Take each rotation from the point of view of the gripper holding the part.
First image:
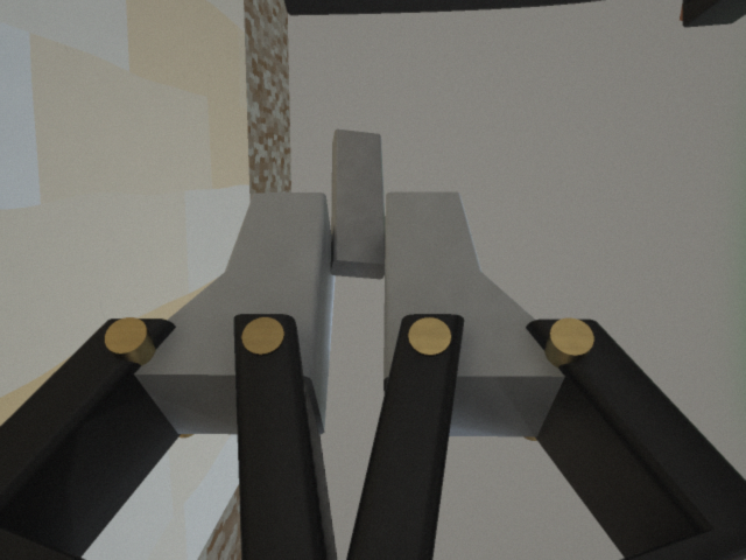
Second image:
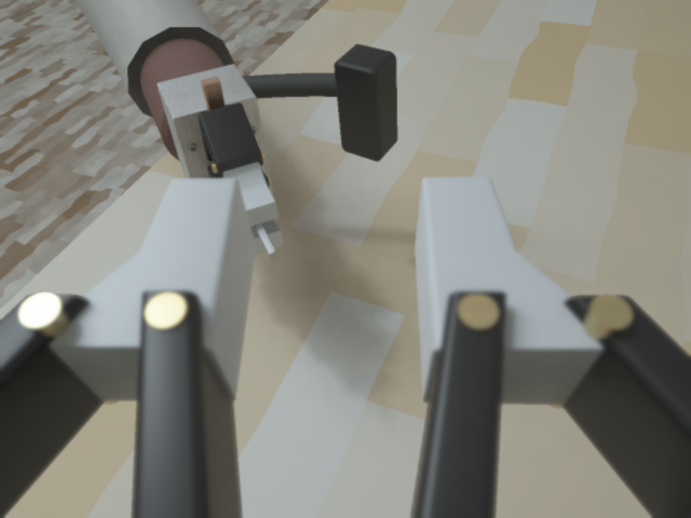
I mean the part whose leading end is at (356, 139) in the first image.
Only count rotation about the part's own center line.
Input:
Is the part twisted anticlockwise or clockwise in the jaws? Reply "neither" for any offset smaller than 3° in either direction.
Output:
Clockwise
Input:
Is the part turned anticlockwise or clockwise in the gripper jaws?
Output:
Clockwise
